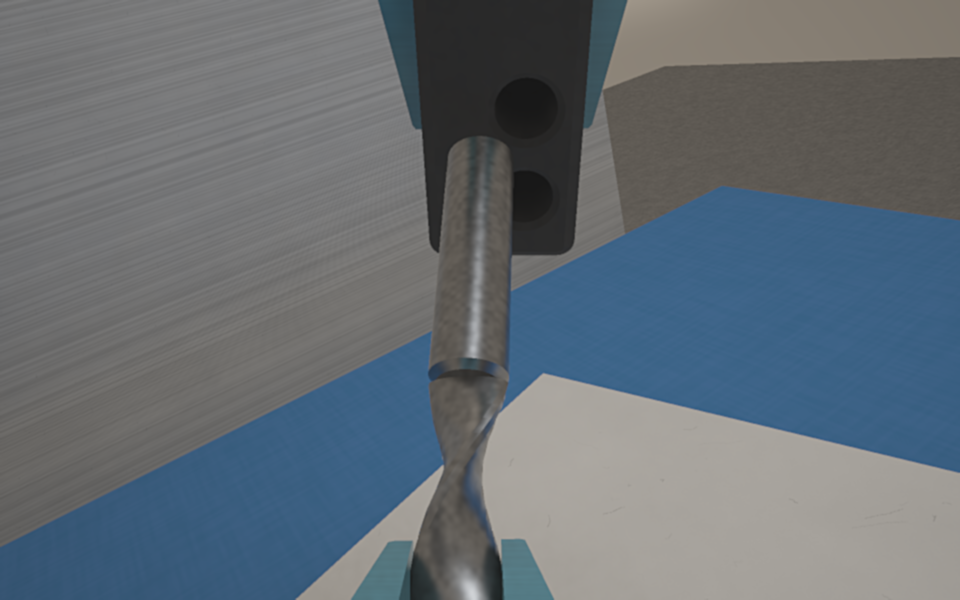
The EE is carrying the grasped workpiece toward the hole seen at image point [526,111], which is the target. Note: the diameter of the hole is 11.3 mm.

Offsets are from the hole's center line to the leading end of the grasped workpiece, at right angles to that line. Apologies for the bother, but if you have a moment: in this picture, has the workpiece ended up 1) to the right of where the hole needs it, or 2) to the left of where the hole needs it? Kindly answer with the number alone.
2
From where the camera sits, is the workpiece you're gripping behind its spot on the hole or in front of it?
Behind
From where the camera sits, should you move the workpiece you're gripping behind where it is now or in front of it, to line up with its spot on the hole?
In front
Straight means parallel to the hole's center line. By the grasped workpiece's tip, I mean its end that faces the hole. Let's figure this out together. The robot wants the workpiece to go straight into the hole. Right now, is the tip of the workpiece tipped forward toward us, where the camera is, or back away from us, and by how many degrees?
Forward toward us, 20 degrees.
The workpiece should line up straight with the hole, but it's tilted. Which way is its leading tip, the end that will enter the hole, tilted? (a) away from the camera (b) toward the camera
b
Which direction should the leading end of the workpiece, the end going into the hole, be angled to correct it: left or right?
left
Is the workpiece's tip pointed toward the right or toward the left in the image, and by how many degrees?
Toward the right, 2°
